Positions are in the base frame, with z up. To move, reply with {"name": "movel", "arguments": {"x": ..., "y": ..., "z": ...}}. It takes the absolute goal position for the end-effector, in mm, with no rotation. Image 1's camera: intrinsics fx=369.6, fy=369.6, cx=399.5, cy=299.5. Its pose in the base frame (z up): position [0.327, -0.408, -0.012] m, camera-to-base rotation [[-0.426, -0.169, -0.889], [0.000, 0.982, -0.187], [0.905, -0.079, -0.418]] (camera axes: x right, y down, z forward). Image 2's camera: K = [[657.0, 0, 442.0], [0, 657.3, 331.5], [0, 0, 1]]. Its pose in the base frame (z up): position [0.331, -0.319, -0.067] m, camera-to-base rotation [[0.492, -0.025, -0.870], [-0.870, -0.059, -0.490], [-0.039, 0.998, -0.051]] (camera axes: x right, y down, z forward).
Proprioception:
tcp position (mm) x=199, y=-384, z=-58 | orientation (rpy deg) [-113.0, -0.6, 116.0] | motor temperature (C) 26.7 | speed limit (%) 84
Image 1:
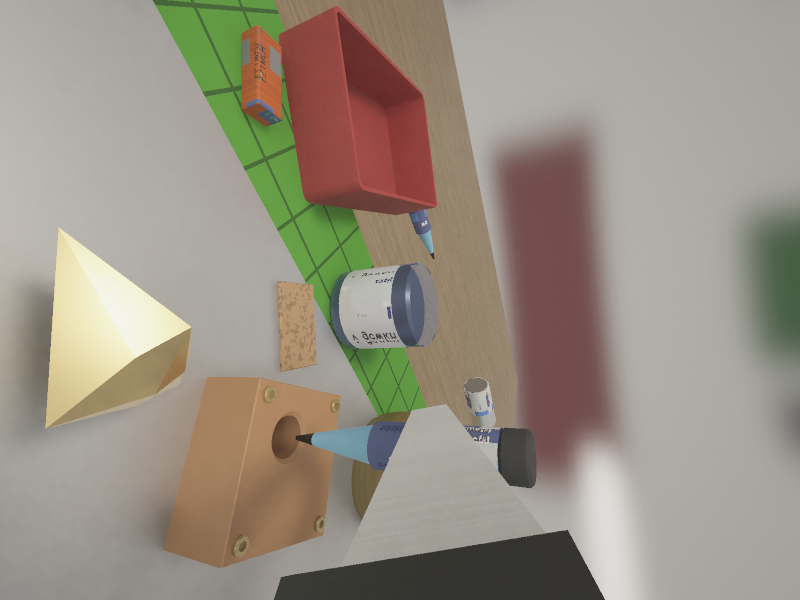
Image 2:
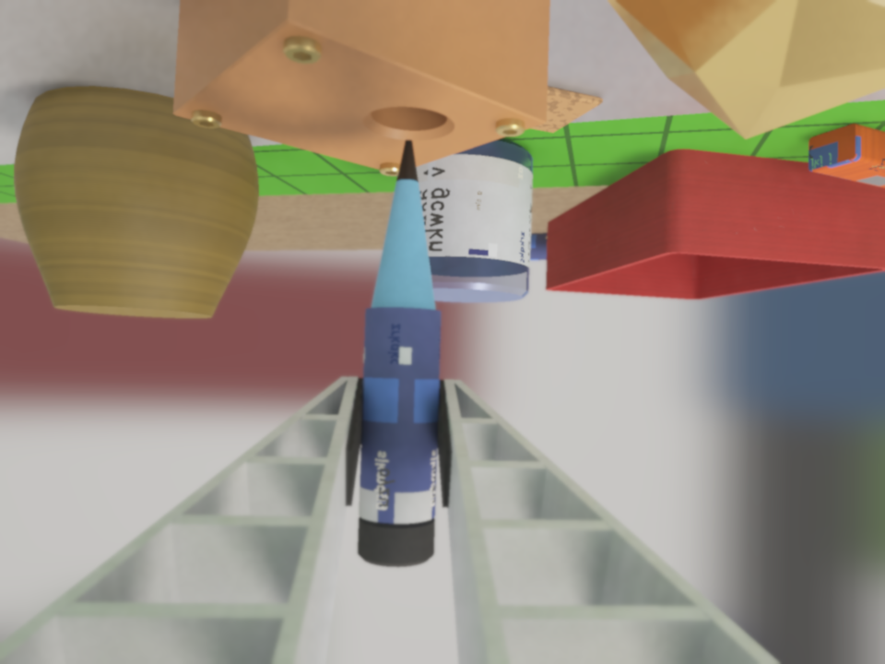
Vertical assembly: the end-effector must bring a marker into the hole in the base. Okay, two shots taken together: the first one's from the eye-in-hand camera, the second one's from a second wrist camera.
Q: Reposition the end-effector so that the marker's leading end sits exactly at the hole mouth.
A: {"name": "movel", "arguments": {"x": 199, "y": -384, "z": -62}}
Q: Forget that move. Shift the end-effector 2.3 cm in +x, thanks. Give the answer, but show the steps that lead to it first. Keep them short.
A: Now at x=199, y=-384, z=-58
Move by x=23, y=0, z=0
x: 199 + 23 = 222
y: -384 + 0 = -384
z: -58 + 0 = -58
=> {"name": "movel", "arguments": {"x": 222, "y": -384, "z": -58}}
